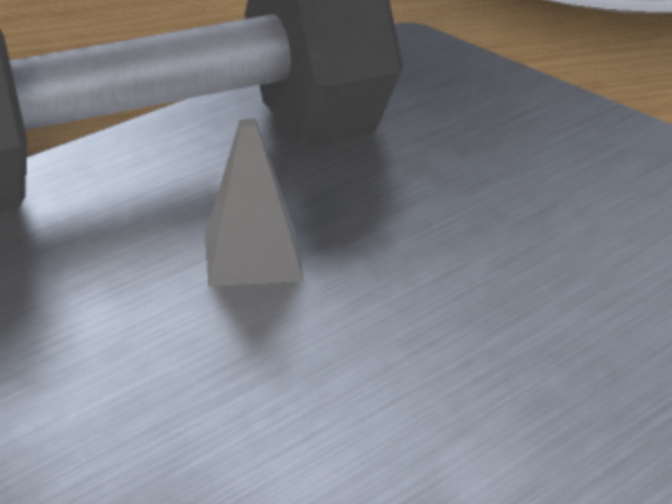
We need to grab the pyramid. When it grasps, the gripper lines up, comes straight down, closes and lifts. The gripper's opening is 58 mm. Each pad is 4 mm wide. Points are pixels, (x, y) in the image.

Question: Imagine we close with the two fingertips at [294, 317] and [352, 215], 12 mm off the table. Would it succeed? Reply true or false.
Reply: false
